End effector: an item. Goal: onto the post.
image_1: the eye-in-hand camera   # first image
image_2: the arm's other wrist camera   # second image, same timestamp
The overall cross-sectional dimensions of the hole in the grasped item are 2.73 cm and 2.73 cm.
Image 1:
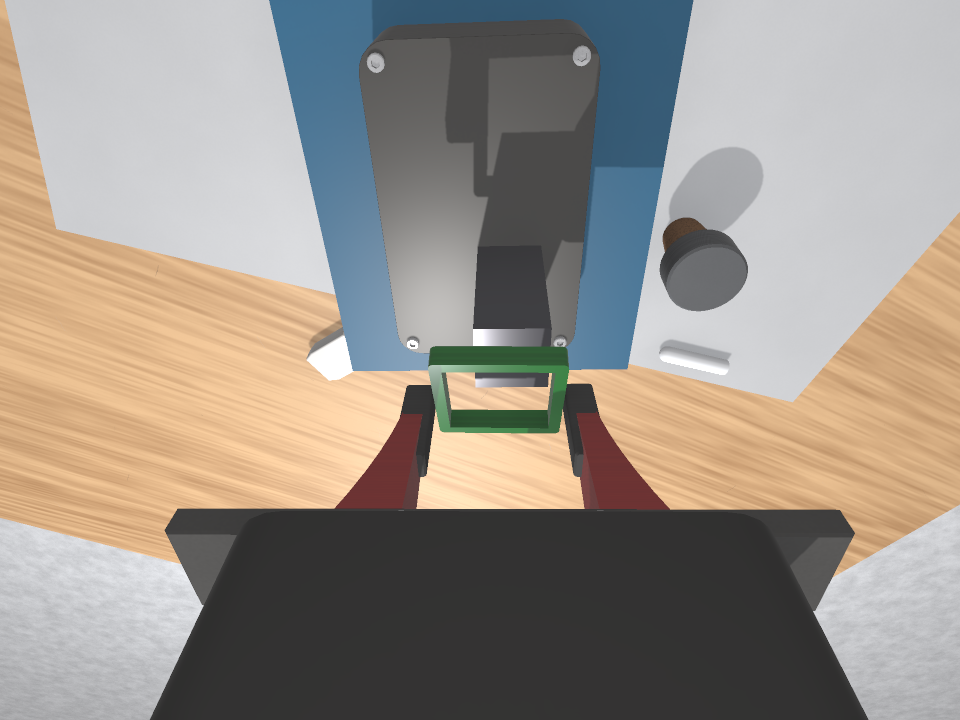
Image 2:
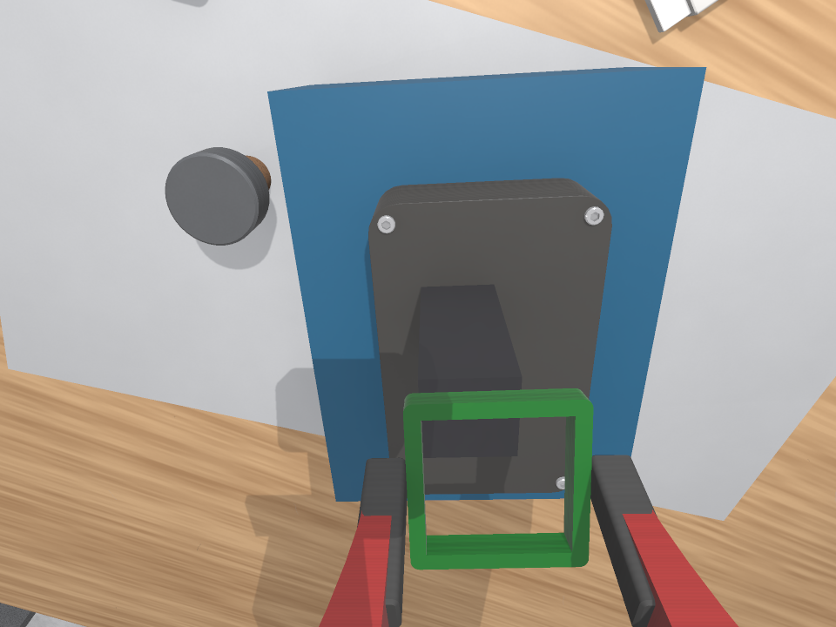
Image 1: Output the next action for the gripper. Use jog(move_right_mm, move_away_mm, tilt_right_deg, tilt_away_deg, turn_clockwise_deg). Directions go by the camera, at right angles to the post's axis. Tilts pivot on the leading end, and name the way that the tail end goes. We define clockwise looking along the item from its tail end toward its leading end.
jog(3.7, 2.4, 1, -15, 0)

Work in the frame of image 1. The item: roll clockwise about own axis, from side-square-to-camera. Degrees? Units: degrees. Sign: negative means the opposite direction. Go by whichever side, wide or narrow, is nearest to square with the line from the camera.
-0.9
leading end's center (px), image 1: [498, 383]
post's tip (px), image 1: [511, 359]
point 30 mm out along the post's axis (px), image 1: [514, 437]
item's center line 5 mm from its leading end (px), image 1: [498, 399]
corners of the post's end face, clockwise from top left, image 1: [472, 329], [551, 328], [548, 387], [475, 387]
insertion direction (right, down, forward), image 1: [0.03, -0.63, 0.78]
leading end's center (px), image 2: [494, 471]
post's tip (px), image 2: [469, 419]
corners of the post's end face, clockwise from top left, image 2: [417, 379], [522, 376], [517, 456], [422, 458]
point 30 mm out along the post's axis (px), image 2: [483, 540]
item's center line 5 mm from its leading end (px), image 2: [497, 485]
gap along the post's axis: 13 mm
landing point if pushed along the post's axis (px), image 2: [486, 427]
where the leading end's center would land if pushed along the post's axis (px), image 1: [498, 353]

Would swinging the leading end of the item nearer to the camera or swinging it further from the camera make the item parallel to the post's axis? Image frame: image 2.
nearer
